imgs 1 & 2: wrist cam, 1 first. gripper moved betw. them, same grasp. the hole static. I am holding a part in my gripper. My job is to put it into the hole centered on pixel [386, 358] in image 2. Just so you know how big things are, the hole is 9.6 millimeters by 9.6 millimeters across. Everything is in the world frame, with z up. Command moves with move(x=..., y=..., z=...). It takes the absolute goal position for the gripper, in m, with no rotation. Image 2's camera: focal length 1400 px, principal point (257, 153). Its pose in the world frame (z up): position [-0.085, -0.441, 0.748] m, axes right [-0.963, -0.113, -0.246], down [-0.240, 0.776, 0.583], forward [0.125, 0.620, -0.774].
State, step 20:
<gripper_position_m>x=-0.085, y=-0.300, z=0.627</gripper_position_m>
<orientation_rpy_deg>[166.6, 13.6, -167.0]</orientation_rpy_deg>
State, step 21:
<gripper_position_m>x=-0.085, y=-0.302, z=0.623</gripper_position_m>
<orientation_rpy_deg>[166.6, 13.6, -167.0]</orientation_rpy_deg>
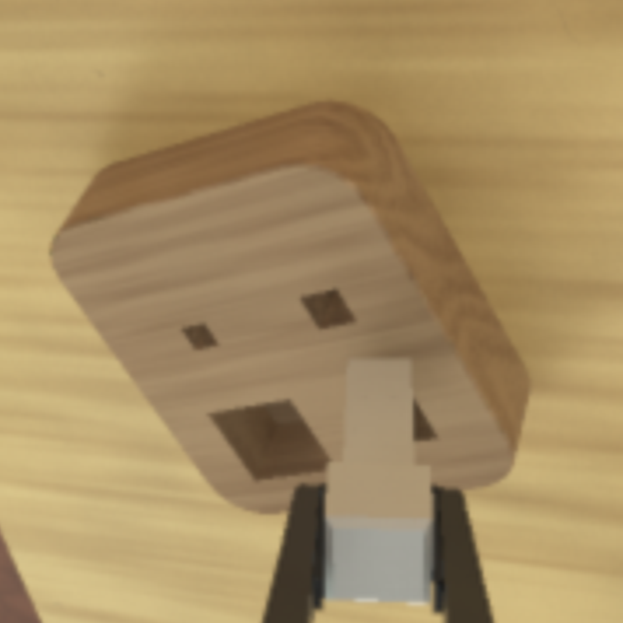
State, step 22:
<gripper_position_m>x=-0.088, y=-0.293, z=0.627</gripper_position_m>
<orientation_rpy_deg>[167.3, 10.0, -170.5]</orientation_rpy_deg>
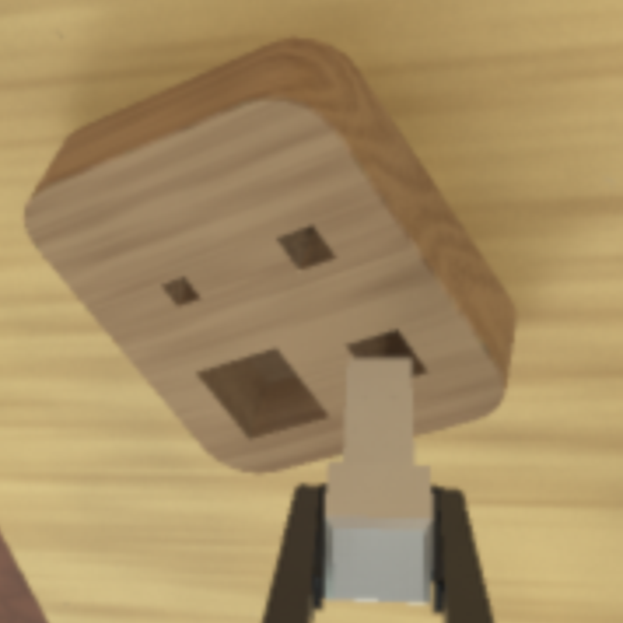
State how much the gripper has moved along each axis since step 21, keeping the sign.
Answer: x=-0.003, y=0.009, z=0.004
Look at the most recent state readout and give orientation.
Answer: [167.3, 10.0, -170.5]
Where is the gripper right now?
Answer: x=-0.088, y=-0.293, z=0.627
